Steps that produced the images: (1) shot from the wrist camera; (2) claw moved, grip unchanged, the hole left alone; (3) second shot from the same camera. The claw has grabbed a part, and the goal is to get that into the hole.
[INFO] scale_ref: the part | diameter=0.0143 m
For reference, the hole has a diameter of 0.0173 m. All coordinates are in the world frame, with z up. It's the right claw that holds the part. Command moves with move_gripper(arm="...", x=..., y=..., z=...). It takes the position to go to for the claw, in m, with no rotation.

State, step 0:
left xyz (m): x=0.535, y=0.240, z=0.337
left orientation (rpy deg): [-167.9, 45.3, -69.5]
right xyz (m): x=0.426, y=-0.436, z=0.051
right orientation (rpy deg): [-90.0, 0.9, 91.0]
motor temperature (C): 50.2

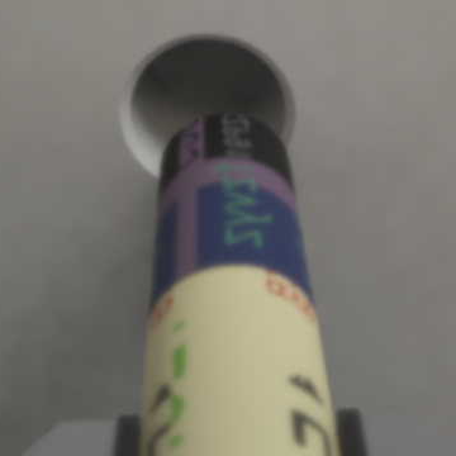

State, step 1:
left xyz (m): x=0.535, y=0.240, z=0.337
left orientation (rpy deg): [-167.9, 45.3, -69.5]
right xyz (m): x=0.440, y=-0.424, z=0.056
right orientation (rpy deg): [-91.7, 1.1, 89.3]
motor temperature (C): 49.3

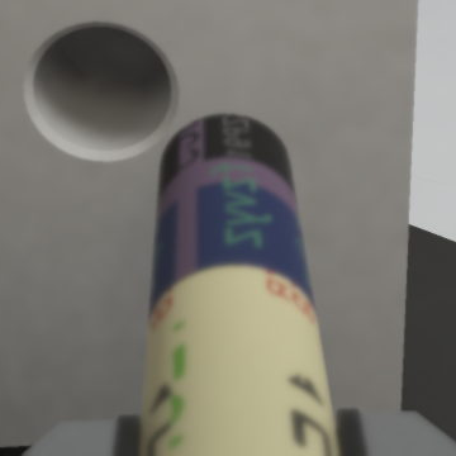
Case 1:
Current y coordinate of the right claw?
-0.424
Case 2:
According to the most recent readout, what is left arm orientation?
[-167.9, 45.3, -69.5]
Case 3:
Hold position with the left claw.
move_gripper(arm="left", x=0.535, y=0.240, z=0.337)
